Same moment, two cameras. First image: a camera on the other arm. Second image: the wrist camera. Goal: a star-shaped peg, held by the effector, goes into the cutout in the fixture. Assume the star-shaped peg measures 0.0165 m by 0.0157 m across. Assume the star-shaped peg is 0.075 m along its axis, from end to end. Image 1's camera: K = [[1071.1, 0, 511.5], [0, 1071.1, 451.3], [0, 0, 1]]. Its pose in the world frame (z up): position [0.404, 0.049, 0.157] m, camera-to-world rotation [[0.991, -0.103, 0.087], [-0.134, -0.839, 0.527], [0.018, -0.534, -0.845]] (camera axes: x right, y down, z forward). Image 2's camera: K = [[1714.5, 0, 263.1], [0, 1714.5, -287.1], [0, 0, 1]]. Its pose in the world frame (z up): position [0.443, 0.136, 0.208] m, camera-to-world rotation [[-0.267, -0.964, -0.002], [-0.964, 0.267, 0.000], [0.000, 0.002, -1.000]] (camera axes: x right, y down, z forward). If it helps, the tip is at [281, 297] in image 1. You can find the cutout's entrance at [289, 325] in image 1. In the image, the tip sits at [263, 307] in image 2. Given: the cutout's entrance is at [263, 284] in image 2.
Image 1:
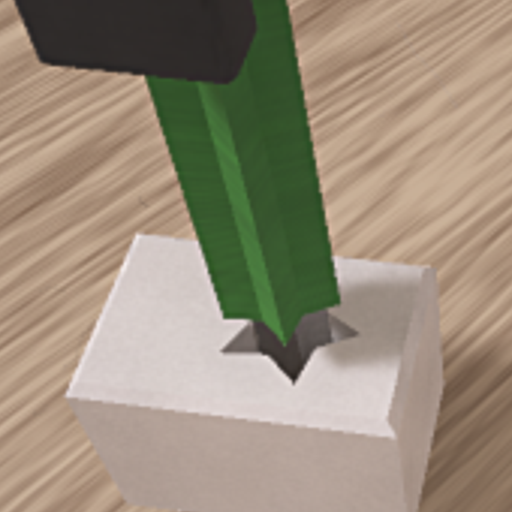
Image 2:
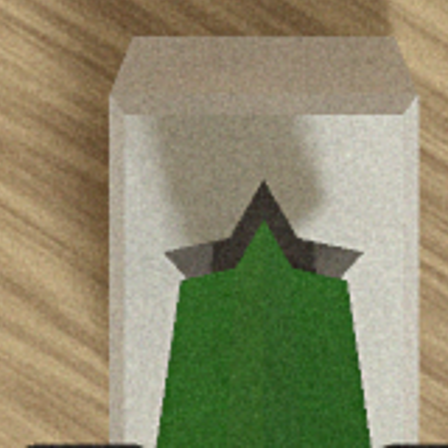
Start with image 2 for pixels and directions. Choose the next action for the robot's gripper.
It's lined up and straight, so guide it straight in.
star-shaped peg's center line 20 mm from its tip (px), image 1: [255, 193]
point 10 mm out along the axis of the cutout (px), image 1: [277, 280]
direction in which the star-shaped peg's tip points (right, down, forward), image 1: [-0.02, 0.53, 0.85]
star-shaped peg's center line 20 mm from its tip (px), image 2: [263, 387]
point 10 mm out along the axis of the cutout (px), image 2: [263, 319]
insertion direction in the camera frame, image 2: [0.00, 0.00, 1.00]
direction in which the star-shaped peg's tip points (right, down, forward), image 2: [0.00, 0.00, 1.00]
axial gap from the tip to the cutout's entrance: 6.4 mm
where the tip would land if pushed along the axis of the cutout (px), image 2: [263, 285]
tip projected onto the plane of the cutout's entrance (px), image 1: [288, 326]
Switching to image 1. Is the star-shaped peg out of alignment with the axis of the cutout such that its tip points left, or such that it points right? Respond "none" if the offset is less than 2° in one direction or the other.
none
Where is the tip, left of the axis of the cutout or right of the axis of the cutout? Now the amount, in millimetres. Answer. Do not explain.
0.1 mm left
